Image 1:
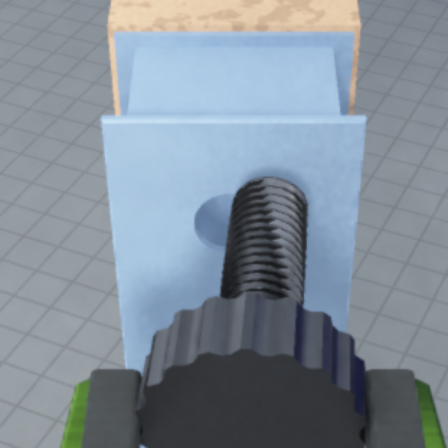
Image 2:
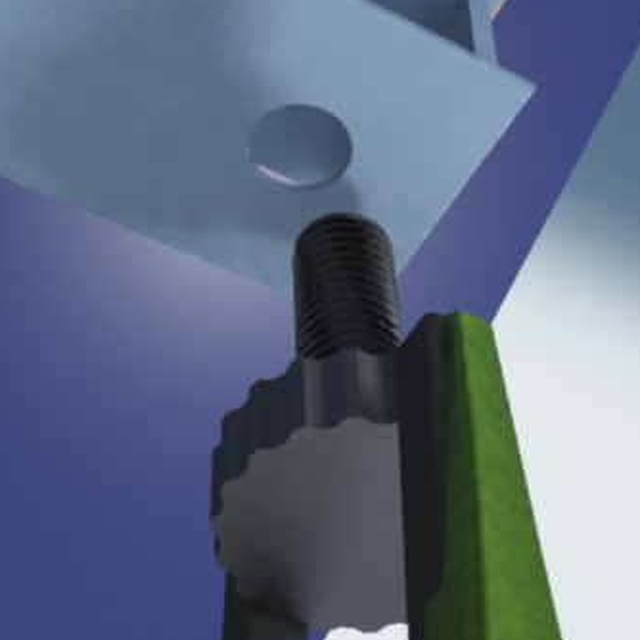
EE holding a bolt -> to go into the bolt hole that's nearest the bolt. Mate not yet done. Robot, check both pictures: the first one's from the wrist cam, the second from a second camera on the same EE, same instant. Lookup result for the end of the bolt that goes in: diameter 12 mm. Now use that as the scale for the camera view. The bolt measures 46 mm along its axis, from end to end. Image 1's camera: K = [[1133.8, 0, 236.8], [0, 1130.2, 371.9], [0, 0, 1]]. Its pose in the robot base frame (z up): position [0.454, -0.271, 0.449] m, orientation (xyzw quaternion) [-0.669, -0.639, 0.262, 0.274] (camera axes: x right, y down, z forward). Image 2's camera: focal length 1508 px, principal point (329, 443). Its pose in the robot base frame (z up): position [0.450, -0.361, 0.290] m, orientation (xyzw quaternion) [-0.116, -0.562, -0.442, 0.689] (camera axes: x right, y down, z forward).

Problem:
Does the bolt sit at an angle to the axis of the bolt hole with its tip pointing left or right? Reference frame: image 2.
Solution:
left
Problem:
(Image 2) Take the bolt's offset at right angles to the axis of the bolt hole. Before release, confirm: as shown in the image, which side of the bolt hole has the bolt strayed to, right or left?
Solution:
Right
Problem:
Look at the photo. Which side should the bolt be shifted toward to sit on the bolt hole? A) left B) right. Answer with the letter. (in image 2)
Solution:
A
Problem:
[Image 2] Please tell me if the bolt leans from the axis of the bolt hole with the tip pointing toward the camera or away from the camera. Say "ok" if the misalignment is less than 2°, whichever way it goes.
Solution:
away
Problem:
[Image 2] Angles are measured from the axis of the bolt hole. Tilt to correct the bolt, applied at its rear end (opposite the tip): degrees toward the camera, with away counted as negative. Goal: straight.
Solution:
-4°
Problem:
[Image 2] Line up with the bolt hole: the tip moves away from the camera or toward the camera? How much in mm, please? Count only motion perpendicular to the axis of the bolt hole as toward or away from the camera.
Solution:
9.5 mm toward
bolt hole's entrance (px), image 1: (231, 224)
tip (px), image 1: (269, 206)
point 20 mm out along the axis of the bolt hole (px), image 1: (230, 306)
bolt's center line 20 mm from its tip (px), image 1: (262, 292)
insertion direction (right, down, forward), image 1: [0.00, -0.71, 0.70]
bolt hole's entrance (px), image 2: (299, 149)
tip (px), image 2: (342, 252)
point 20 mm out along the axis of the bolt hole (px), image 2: (297, 257)
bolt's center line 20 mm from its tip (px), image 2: (350, 359)
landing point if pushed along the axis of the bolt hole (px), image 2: (342, 215)
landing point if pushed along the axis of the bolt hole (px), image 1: (268, 179)
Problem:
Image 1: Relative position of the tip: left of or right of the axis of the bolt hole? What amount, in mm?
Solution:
6.1 mm right
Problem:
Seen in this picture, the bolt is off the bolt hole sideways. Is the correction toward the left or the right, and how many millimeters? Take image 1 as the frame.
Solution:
Toward the left, 6.1 mm
